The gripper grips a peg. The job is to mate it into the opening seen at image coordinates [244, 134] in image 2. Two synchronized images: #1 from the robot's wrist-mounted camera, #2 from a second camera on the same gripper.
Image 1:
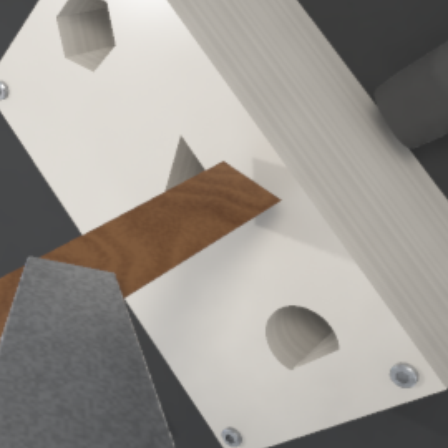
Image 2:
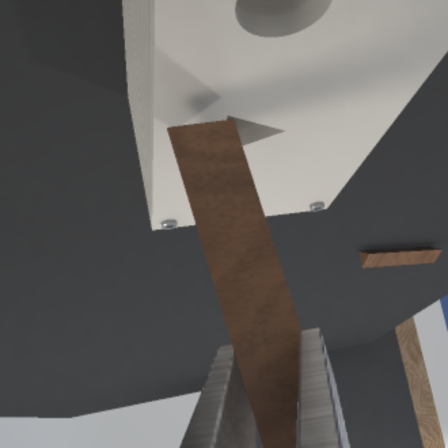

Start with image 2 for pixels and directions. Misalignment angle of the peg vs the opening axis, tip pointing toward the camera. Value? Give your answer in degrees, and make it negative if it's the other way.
1
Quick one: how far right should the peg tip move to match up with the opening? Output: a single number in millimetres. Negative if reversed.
10.6
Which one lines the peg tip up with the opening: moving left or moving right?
Right
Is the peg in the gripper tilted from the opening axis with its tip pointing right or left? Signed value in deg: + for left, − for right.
6
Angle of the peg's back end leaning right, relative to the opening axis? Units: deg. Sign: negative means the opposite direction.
6
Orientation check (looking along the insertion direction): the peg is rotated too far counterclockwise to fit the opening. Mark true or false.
True
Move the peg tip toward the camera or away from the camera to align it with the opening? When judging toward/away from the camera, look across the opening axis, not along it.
Away
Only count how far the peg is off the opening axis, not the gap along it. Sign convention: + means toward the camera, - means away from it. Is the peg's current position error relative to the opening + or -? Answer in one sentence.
The error is +.
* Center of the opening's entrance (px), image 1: (189, 180)
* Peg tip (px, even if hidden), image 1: (246, 195)
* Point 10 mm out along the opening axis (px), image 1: (163, 193)
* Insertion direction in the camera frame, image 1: [0.70, -0.35, 0.62]
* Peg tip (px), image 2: (196, 132)
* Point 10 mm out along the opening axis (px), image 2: (252, 172)
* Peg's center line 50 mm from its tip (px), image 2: (264, 348)
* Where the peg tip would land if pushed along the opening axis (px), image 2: (193, 114)
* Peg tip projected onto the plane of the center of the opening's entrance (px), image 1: (257, 189)
